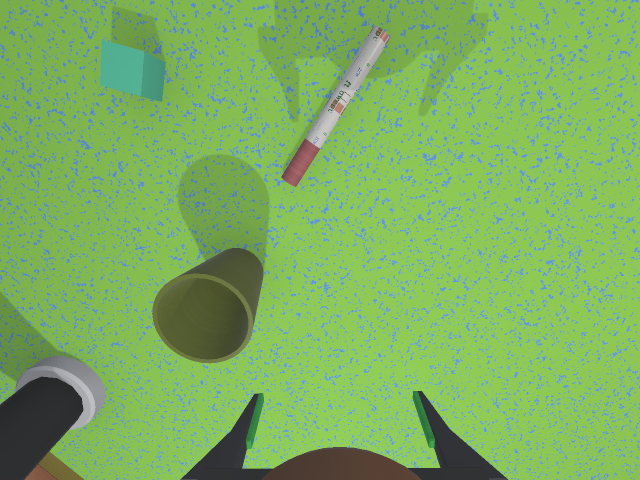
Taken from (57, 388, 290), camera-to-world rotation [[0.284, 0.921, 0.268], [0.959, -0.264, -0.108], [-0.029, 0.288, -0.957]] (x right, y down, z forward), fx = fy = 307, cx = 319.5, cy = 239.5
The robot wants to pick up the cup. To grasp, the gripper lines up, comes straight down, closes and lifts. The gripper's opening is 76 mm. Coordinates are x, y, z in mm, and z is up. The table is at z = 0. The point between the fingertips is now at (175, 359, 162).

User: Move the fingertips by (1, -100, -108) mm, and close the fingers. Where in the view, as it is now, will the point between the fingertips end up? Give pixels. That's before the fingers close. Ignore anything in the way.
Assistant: (225, 326)

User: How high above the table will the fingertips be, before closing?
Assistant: 55 mm

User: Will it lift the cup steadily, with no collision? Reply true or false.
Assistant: false
